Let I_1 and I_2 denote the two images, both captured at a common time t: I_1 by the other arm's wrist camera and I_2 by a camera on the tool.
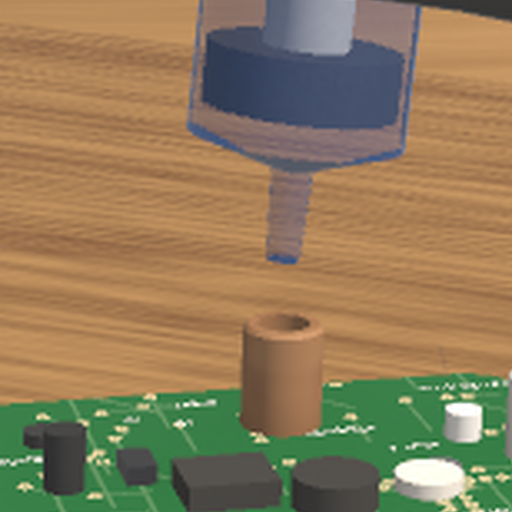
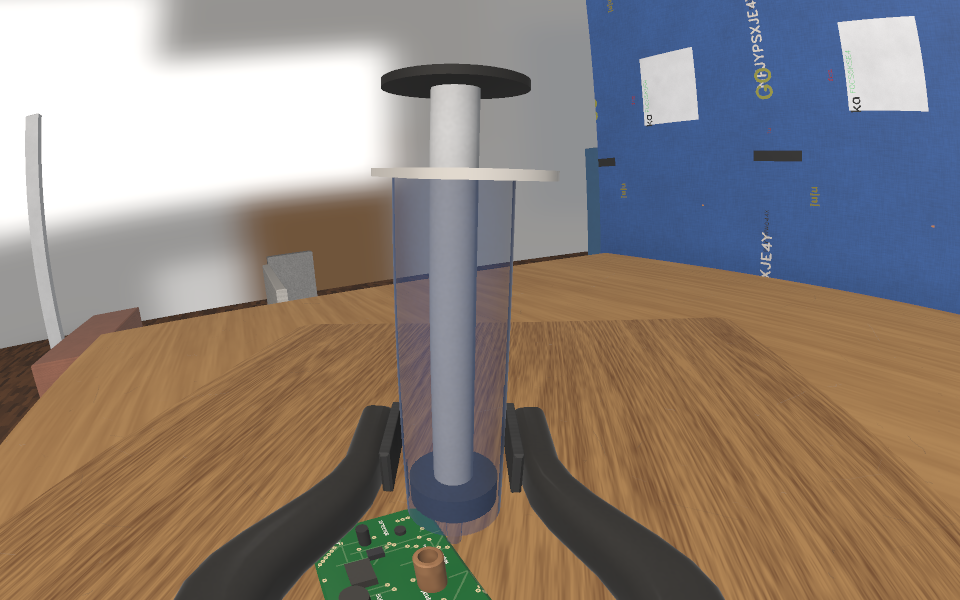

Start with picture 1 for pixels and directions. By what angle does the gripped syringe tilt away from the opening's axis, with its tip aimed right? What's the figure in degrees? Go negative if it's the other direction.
-4
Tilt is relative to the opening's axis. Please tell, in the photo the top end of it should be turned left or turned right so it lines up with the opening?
left
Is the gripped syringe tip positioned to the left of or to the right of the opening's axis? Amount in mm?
left, 0.4 mm
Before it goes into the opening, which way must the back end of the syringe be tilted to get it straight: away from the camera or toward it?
The back end must be tilted 3° toward the camera.
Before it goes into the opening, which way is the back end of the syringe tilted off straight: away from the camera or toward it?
The back end is tilted 3° away from the camera.
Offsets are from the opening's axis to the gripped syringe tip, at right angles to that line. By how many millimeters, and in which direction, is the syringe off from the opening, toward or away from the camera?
6.9 mm away from the camera
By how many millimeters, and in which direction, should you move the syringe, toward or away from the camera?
6.9 mm toward the camera
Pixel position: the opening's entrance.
x=283, y=322
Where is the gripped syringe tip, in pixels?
x=282, y=259
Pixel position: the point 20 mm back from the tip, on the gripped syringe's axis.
x=305, y=55
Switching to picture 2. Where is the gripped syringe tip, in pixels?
x=454, y=539
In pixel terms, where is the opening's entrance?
x=427, y=556
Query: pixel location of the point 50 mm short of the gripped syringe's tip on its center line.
x=452, y=348
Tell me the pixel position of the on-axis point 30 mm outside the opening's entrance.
x=412, y=455
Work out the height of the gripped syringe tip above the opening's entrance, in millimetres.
4.1 mm
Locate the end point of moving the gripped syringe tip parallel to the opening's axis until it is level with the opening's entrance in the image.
x=455, y=551
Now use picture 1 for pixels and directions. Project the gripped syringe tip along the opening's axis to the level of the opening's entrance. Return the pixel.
x=280, y=299
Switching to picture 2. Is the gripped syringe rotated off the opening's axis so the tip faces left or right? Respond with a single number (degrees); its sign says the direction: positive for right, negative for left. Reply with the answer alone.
-4
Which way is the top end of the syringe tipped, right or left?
It's tipped right.
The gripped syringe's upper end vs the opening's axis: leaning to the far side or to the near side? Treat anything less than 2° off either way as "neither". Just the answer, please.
near side
